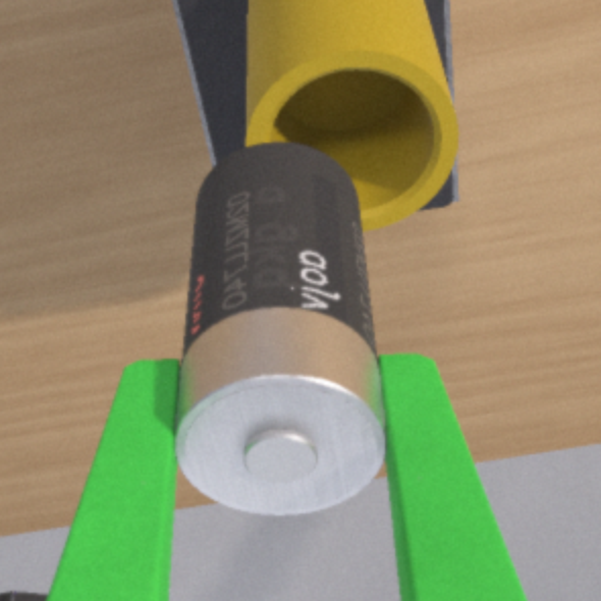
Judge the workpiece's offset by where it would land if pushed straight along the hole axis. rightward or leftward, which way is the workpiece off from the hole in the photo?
leftward

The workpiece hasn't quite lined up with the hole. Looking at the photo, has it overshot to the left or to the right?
It has overshot to the left.

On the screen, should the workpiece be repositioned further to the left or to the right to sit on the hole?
It should be repositioned further to the right.

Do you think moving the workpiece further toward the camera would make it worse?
Yes

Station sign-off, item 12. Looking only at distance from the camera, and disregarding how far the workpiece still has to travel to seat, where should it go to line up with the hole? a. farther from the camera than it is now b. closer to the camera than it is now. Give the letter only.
a
